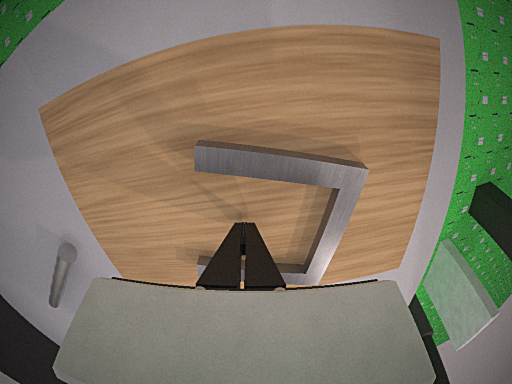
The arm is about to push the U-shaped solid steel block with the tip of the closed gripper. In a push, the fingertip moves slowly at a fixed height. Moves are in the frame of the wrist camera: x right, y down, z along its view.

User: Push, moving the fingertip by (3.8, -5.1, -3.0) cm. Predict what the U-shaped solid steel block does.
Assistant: It slides, and turns clockwise by about 10° (seen from above).
